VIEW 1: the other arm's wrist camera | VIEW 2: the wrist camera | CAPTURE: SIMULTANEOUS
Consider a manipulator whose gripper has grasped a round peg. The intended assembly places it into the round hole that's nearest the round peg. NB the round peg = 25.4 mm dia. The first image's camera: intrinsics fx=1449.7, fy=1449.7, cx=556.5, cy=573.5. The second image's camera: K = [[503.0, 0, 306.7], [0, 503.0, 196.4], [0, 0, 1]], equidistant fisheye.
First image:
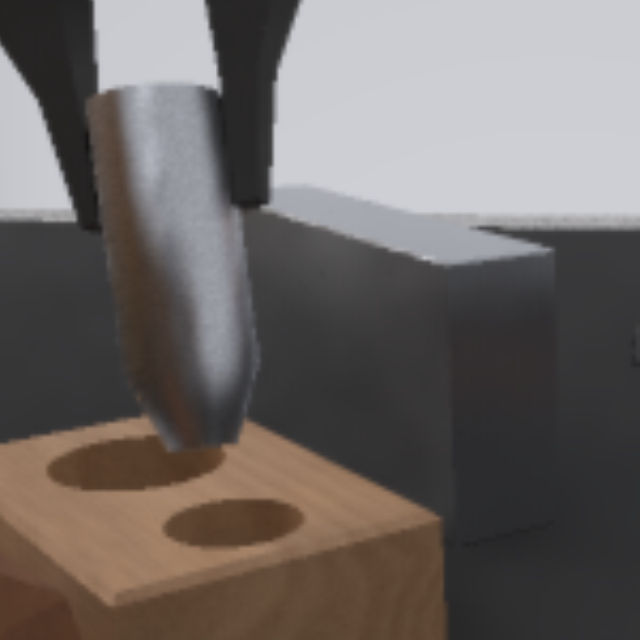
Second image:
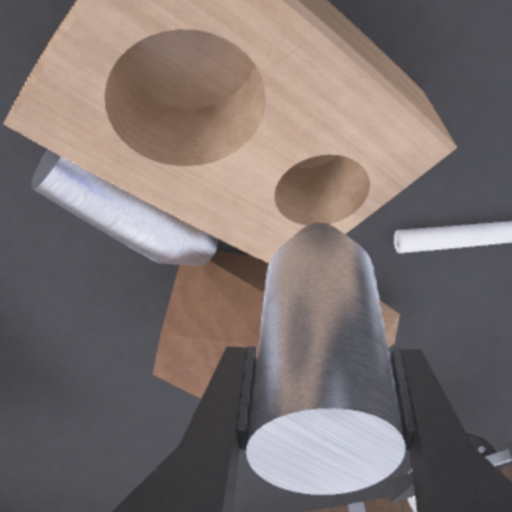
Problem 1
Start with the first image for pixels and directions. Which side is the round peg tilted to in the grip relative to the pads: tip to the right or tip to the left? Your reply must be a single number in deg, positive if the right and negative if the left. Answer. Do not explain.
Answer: 0

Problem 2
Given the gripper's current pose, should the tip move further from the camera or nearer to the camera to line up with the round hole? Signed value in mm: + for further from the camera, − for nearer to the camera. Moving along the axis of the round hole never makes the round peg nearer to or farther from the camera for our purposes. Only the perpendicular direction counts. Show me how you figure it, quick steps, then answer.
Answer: The first image: tip at (202, 448), round hole at (234, 522)
The second image: tip at (319, 244), round hole at (322, 192)
Let g be the gap along the axis, d the offset away from the first image's camera, and s the offset to the right in the first image
s ≈ -4.5 mm
In the first image it looks 14.6 mm out along the axis: 0.94 g + 0.35 d = 14.6
In the second image it looks 12.9 mm out along the axis: 0.7 g - 0.7 d - 0.11 s = 12.9
Solving: g = 16.1 mm, d = -1.6 mm
Answer: 1.6

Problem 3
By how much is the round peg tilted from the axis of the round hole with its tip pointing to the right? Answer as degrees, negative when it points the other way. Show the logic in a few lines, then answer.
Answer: Tip at (202, 448)
50 mm back along its center line: (166, 183)
If it were straight, that would be at (174, 179)
The difference has a component of 9.0 px to the left
At about 5.63 px/mm, that's 9.0 / 5.63 = 1.6 mm
Its back end leans asin(1.6 / 50) = 2° that way, so its tip points to the right
Answer: 2

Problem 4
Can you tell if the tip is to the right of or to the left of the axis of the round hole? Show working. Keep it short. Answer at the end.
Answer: Tip at (202, 448), round hole at (234, 522)
Gap along the axis ≈ 16.1 mm
Pushed straight in, it lands at (211, 526)
Its miss has a component of 23.7 px to the left
Scale that way ≈ 5.22 px/mm
Offset = 23.7 / 5.22 = 4.5 mm
Answer: left

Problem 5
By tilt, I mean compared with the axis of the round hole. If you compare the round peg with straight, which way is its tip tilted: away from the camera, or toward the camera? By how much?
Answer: Toward the camera, 19 degrees

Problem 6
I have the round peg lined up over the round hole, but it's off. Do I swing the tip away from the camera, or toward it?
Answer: Away from the camera.

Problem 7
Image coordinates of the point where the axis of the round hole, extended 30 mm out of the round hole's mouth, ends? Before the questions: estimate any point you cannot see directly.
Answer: (219, 373)

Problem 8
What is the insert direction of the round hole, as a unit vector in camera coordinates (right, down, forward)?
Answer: [0.01, 0.92, 0.39]

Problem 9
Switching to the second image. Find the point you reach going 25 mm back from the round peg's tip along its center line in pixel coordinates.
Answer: (321, 304)

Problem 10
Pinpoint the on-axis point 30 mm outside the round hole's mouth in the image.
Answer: (344, 277)

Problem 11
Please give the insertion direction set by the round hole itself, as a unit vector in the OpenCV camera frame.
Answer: [-0.15, -0.69, 0.71]

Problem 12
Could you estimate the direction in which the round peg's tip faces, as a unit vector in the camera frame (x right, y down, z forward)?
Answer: [0.00, -0.45, 0.89]

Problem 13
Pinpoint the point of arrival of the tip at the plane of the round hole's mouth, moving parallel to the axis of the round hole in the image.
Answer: (309, 201)

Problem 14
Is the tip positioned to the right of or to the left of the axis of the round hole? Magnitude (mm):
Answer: 4.2 mm left

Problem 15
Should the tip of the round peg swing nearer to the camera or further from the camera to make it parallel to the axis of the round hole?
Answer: nearer

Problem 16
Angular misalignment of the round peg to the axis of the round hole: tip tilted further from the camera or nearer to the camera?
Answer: further
